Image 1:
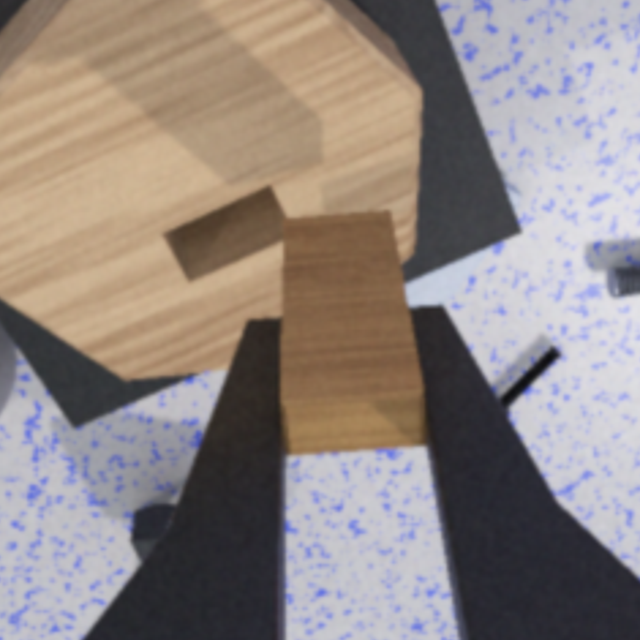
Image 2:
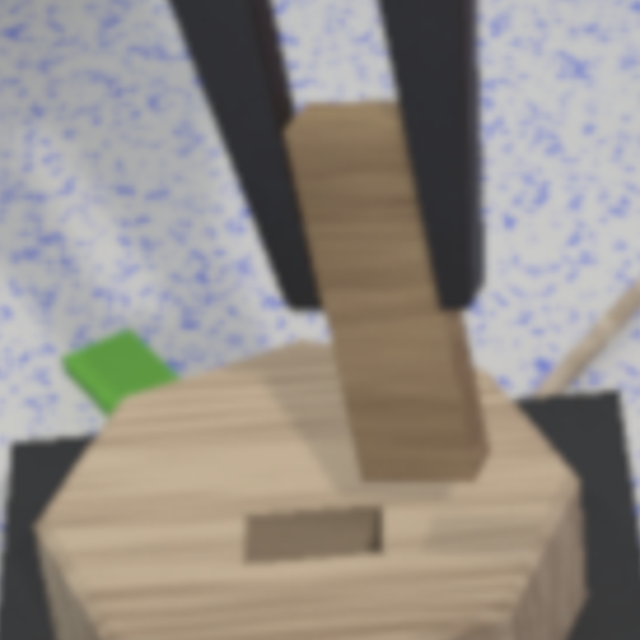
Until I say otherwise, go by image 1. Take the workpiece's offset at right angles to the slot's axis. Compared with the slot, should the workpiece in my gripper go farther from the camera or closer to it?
It should go farther from the camera.
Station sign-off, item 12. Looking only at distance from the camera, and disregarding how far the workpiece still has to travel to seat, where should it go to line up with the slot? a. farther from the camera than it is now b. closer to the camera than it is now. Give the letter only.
a
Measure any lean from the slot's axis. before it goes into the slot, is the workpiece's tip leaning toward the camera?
no
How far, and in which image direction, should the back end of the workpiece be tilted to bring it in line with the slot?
7° to the right
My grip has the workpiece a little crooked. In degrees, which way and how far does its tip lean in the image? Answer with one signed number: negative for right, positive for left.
-7°
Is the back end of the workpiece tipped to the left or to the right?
left
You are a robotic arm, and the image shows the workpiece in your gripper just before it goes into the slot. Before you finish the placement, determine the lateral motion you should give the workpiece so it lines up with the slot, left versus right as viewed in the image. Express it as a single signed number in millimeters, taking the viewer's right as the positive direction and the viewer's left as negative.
-18.1 mm
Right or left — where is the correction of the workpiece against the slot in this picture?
Left
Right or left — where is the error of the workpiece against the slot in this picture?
Right
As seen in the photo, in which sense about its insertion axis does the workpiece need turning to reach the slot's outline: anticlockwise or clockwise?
anticlockwise
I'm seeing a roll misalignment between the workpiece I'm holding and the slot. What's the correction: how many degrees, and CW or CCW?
18° CCW
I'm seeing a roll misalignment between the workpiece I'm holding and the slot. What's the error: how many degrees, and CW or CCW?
18° CW
